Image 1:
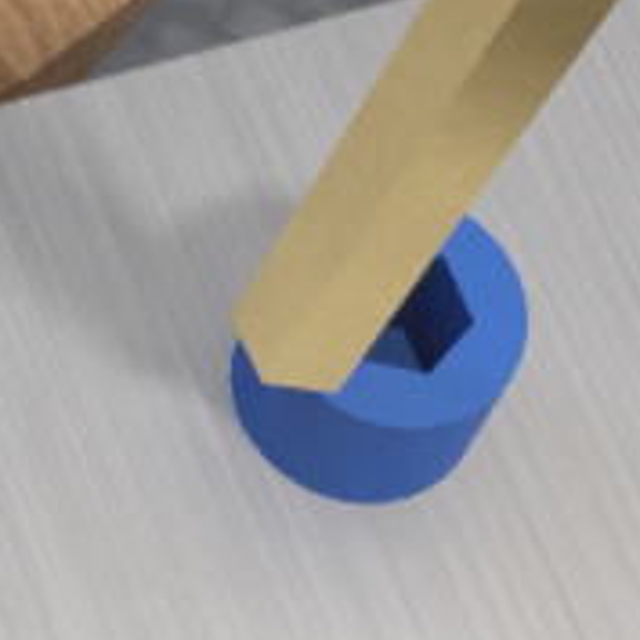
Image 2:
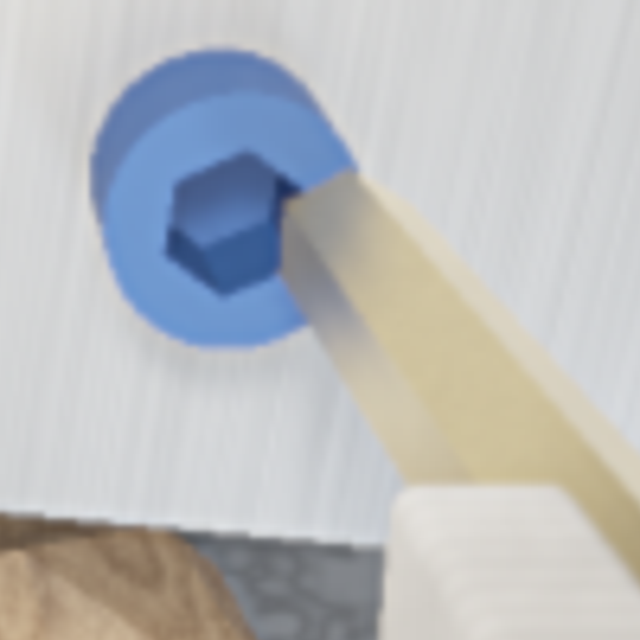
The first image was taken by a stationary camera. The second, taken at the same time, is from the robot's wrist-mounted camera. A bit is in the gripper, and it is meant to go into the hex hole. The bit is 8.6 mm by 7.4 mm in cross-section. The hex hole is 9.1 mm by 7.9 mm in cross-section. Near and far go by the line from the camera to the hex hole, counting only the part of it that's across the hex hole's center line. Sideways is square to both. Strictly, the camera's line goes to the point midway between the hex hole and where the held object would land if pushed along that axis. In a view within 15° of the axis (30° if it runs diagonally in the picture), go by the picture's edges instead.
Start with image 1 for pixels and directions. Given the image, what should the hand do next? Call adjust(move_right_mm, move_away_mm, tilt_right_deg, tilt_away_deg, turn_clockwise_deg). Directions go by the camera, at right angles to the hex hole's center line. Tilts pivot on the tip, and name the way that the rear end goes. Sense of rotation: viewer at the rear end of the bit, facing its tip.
adjust(4.4, 4.6, -3, 2, 6)
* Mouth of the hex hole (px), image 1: [398, 306]
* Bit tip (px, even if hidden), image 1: [300, 331]
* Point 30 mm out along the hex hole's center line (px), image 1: [532, 55]
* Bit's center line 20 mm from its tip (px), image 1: [392, 193]
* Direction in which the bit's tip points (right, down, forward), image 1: [-0.15, 0.40, 0.90]
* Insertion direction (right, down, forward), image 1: [-0.12, 0.45, 0.88]
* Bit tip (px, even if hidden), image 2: [344, 238]
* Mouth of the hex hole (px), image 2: [235, 224]
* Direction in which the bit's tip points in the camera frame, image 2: [0.00, -0.39, 0.92]
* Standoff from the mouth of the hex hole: 0.4 mm
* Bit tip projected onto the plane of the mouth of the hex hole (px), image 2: [342, 236]
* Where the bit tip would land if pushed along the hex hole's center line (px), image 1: [298, 334]
